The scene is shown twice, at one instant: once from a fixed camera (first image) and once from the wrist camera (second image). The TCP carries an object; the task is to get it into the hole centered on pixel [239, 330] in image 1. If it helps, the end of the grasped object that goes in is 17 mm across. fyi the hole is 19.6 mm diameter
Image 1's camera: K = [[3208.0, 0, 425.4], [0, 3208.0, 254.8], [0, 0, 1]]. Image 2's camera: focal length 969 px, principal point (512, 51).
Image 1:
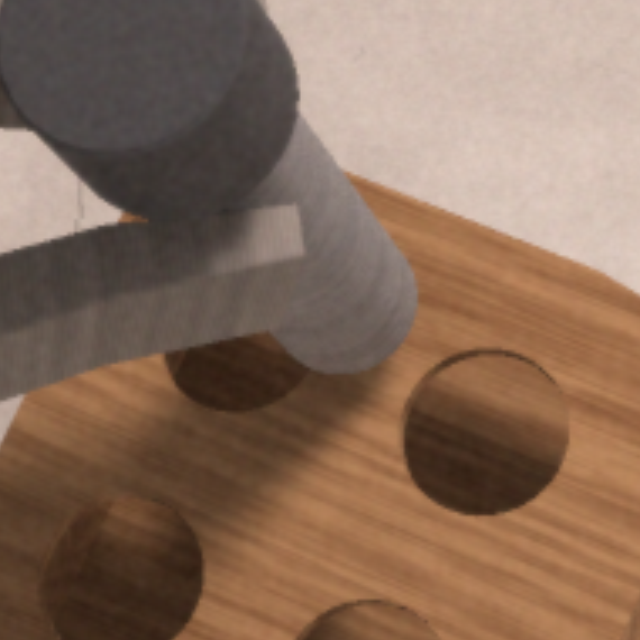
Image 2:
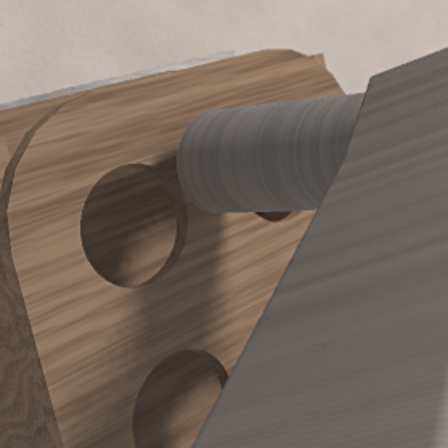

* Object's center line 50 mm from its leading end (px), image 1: (237, 173)

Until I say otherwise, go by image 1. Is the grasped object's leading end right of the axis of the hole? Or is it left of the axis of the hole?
Right
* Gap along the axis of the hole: 7.7 mm
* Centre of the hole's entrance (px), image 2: (136, 224)
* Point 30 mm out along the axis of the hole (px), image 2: (267, 213)
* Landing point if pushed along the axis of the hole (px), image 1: (357, 320)
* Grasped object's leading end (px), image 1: (343, 301)
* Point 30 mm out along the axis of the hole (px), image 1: (174, 250)
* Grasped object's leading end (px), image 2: (218, 161)

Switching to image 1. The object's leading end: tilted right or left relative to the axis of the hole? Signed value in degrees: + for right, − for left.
0.3

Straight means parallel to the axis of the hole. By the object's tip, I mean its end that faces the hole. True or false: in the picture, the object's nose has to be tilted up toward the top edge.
False
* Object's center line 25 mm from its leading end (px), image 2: (332, 152)
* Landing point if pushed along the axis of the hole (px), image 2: (188, 165)

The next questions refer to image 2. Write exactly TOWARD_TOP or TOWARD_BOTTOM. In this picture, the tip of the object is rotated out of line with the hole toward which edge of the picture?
TOWARD_TOP

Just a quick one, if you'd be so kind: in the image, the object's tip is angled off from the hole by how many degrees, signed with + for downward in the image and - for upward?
-2.2°
